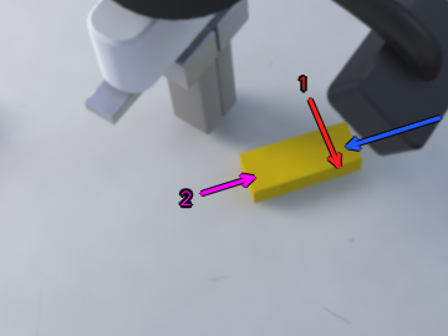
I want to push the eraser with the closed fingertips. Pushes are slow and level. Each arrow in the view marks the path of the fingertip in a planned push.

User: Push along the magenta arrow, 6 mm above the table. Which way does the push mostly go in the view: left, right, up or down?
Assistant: right

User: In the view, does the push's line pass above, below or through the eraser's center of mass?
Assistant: Through it

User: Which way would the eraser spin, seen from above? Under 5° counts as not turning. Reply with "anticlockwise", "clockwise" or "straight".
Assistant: straight
